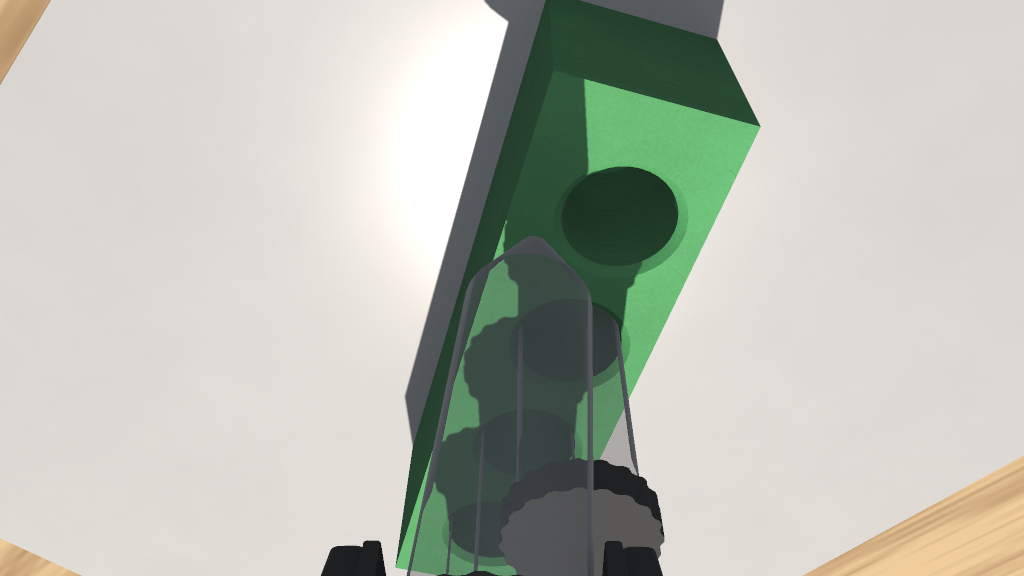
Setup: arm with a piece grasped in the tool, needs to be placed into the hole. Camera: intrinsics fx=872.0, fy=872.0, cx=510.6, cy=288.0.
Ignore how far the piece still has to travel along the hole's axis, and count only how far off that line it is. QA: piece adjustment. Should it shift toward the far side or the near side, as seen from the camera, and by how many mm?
Near side, 1.1 mm
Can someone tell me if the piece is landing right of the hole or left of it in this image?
It's landing left of it.
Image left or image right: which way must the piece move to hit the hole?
Image right
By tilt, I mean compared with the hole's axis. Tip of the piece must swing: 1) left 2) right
1
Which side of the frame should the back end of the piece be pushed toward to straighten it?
Right
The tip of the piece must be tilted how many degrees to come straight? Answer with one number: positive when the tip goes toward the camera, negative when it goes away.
+3°
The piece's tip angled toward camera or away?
away
